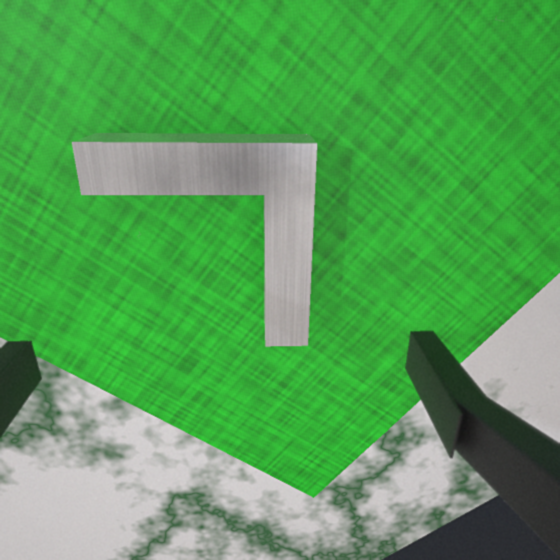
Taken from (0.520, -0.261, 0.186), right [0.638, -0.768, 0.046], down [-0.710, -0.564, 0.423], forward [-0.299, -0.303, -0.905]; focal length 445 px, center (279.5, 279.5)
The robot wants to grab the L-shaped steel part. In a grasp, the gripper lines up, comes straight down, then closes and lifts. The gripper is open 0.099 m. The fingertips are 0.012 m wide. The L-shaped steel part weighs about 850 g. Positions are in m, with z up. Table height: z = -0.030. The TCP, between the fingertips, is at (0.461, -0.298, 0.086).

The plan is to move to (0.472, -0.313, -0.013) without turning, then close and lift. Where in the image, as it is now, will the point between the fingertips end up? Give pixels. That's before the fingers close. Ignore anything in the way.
(279, 236)

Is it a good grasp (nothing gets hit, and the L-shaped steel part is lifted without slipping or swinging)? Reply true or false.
true
